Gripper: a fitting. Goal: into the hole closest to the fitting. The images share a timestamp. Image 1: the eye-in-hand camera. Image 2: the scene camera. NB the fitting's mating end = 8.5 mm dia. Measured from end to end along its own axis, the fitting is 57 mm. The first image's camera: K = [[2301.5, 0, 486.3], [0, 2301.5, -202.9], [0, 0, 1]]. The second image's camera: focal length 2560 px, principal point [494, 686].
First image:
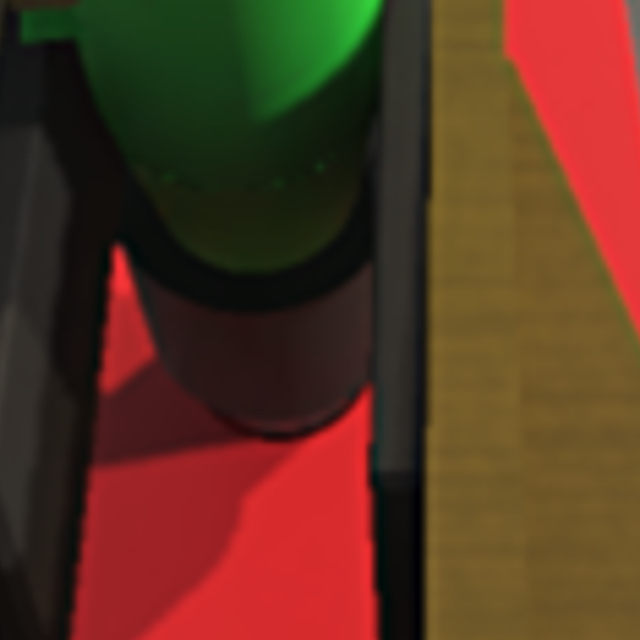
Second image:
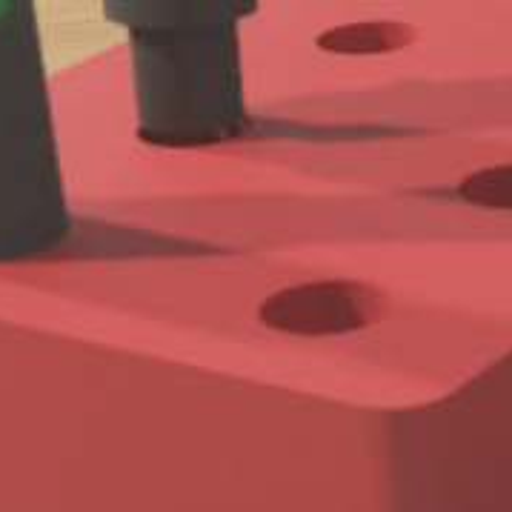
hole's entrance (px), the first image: [283, 352]
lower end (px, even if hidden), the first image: [284, 348]
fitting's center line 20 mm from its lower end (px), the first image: [263, 212]
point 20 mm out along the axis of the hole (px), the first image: [245, 179]
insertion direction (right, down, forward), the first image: [0.01, 0.57, 0.82]
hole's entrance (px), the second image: [193, 127]
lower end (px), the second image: [191, 121]
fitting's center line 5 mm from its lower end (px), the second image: [185, 57]
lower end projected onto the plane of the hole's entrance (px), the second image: [192, 127]
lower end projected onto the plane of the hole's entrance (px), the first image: [285, 352]
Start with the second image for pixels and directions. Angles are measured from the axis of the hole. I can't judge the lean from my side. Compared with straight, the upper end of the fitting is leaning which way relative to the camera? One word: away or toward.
away
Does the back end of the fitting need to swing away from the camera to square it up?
No
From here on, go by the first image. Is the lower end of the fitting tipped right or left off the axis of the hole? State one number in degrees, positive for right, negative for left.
-1
